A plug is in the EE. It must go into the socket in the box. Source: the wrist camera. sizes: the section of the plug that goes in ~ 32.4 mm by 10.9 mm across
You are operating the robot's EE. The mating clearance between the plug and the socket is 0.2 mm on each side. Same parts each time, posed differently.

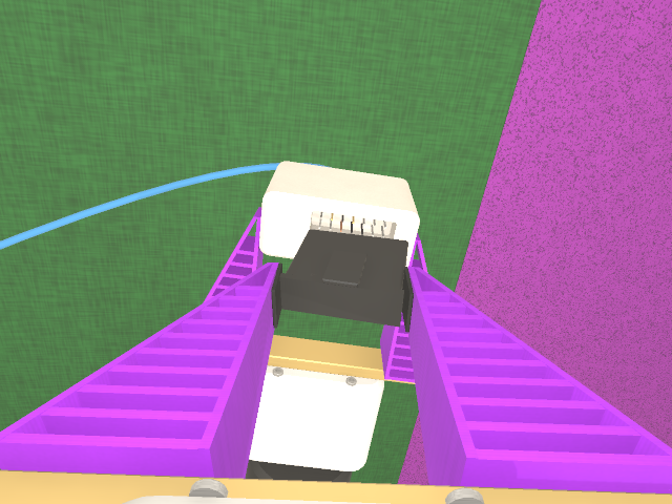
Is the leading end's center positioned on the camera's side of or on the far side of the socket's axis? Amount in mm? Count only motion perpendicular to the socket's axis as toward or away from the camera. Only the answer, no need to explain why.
Camera's side, 6.4 mm

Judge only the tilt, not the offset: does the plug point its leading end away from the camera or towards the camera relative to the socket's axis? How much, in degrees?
Towards, 4°

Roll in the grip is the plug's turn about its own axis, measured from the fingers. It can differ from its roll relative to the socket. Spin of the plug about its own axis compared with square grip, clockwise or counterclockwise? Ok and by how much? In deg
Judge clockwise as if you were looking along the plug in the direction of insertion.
0°

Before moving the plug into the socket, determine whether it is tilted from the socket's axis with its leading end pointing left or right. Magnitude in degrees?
Right, 11°
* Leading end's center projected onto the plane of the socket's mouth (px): [356, 214]
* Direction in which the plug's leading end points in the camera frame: [0.21, -0.52, 0.83]

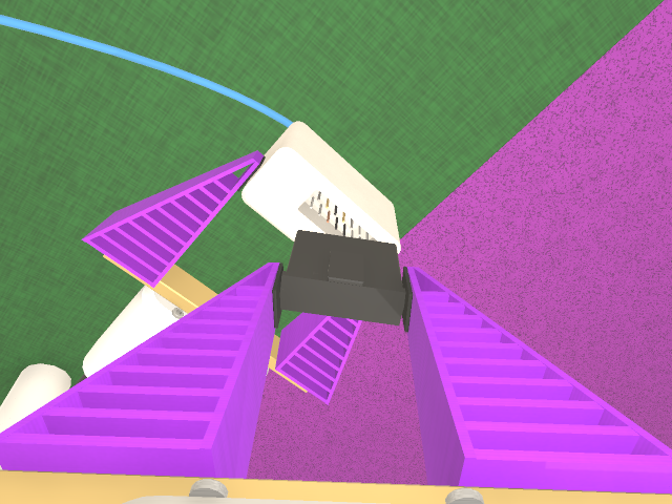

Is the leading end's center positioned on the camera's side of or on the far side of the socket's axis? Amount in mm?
Camera's side, 3.0 mm

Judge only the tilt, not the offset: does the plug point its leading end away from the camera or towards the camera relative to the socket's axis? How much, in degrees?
0°

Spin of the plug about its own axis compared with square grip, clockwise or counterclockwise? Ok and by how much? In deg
Clockwise, 7°

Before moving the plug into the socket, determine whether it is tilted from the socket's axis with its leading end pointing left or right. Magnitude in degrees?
0°
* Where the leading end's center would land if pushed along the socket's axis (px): [346, 220]
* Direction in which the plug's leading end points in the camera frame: [0.04, -0.48, 0.87]

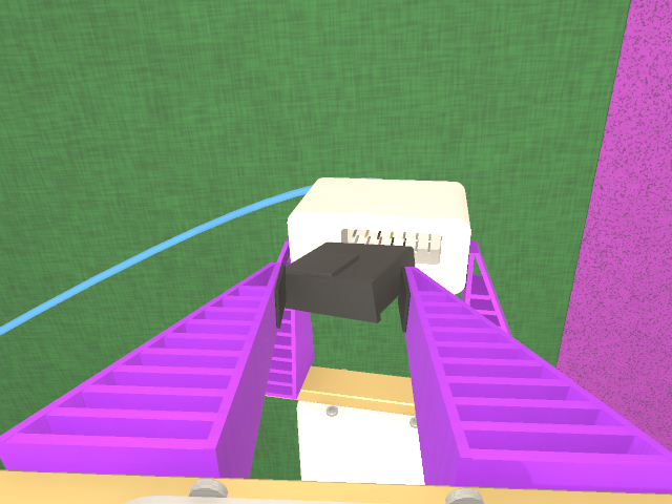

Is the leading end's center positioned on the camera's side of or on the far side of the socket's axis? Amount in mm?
Far side, 3.2 mm

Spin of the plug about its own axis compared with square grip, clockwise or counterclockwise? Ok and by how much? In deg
Counterclockwise, 12°

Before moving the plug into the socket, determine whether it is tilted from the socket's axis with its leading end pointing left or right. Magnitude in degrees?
Right, 21°
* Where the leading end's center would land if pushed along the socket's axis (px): [371, 250]
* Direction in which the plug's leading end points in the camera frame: [0.54, -0.34, 0.77]

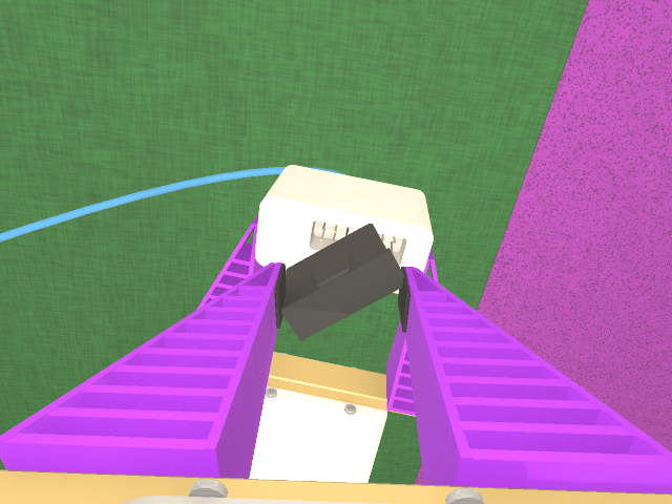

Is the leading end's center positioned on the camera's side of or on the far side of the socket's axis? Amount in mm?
Far side, 2.0 mm

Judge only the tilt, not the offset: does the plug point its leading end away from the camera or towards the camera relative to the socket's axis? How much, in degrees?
Away, 8°

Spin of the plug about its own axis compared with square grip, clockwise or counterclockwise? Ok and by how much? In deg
Counterclockwise, 30°

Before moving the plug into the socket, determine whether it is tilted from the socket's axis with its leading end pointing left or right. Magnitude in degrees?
Left, 10°
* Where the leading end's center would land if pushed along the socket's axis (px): [338, 245]
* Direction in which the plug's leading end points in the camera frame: [-0.09, -0.34, 0.93]

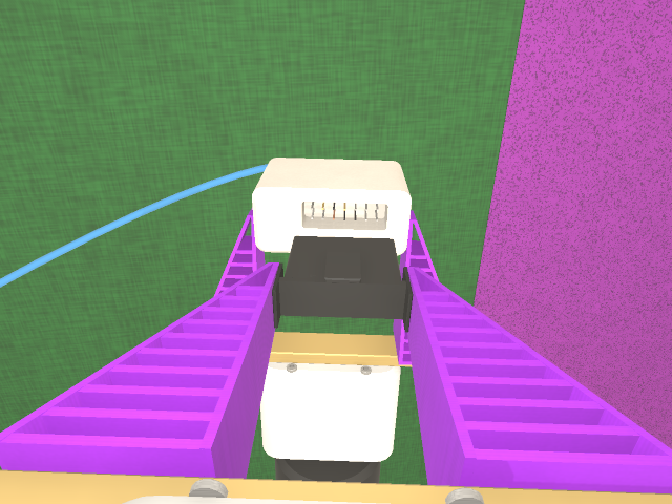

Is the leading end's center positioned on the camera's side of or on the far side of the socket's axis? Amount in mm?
0.0 mm

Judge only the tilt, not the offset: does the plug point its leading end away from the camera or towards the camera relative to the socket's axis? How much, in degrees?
0°

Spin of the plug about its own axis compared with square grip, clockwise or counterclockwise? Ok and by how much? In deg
0°

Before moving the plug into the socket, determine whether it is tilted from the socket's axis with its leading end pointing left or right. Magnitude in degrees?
0°
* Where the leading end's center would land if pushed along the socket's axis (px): [344, 216]
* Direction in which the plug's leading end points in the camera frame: [0.02, -0.47, 0.88]

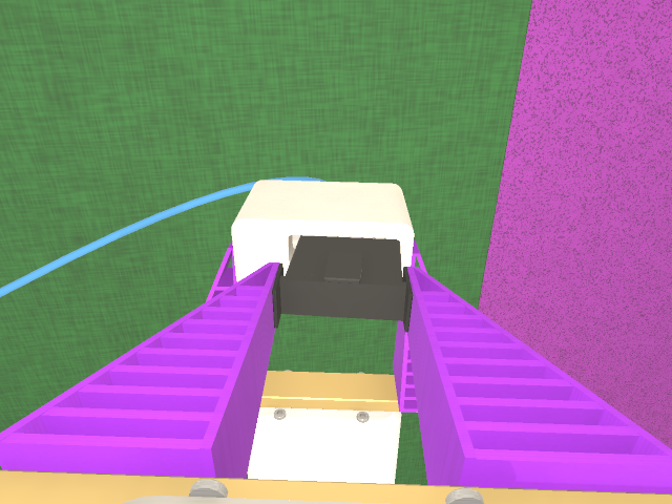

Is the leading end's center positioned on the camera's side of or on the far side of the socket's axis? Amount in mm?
Camera's side, 1.6 mm

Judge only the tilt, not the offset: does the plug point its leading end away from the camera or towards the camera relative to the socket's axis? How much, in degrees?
0°

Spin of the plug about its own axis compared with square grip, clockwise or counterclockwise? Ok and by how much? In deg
Counterclockwise, 1°

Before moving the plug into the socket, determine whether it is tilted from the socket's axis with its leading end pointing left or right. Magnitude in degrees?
Right, 4°
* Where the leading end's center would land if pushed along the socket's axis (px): [349, 247]
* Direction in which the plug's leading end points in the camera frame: [0.09, -0.46, 0.88]

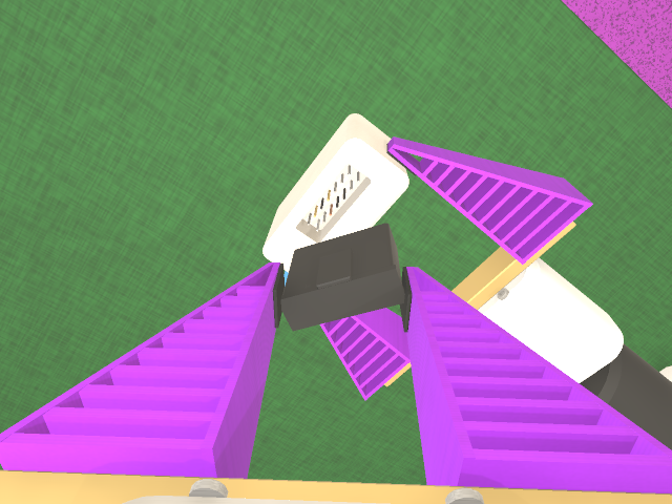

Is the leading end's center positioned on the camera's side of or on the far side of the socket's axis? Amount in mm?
Far side, 4.9 mm

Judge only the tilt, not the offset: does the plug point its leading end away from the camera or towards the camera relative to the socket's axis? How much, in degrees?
Towards, 1°

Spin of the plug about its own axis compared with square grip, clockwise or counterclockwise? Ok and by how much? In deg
Counterclockwise, 21°

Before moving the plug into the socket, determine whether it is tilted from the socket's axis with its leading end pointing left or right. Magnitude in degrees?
Right, 1°
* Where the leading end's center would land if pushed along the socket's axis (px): [346, 218]
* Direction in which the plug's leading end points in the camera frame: [0.05, -0.50, 0.86]

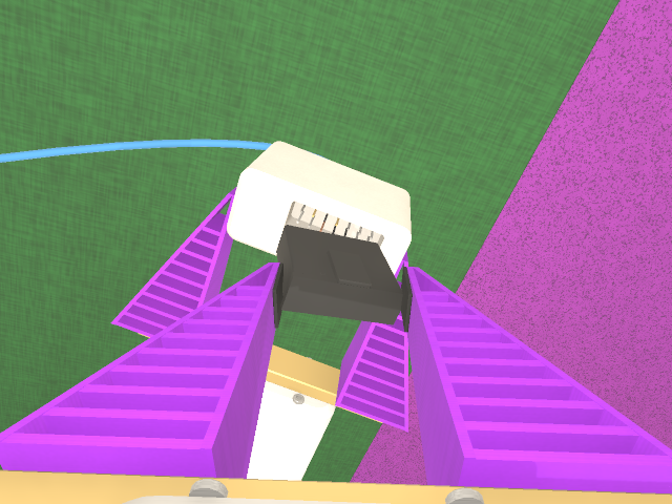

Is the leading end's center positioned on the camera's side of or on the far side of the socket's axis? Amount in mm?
Far side, 2.5 mm

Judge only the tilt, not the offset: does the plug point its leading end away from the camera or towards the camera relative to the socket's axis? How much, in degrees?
Towards, 1°

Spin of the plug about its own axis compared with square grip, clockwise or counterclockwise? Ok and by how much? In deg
Clockwise, 19°

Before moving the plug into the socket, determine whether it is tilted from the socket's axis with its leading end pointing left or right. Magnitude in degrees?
Left, 20°
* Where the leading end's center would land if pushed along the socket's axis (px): [331, 238]
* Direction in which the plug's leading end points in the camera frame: [-0.20, -0.53, 0.82]
